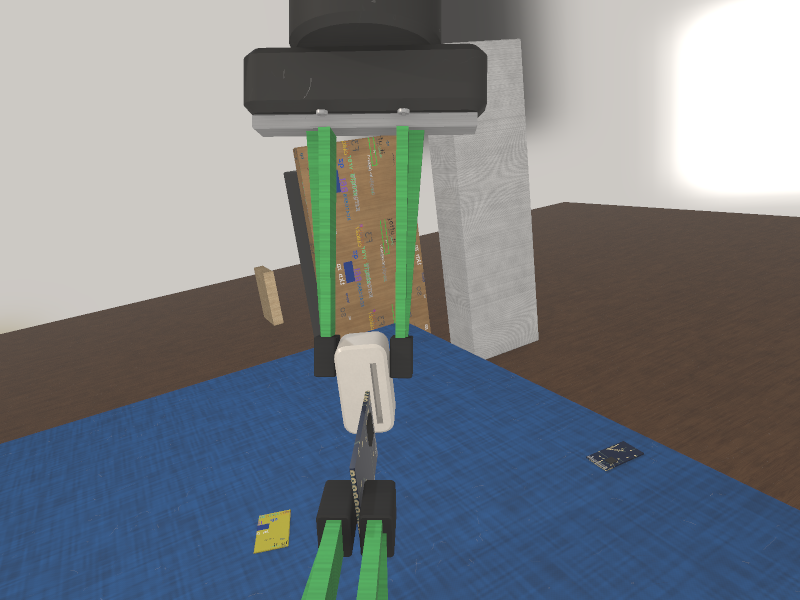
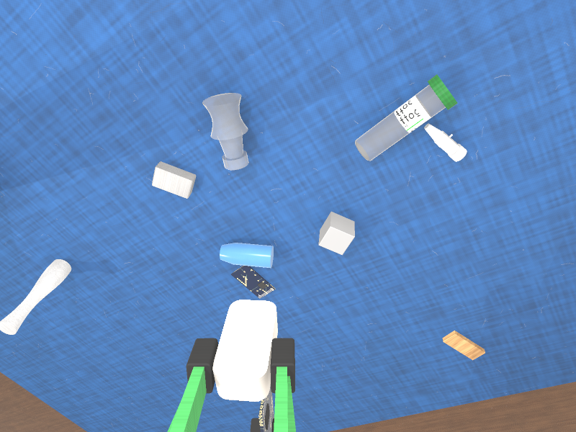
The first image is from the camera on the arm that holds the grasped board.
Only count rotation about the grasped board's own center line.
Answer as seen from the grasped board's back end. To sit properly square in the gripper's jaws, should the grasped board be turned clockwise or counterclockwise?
clockwise

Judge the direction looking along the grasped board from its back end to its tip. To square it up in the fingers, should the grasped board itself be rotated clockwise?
yes

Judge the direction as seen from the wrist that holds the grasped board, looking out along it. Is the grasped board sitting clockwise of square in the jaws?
no

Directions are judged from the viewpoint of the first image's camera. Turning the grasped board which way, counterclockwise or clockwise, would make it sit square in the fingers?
clockwise
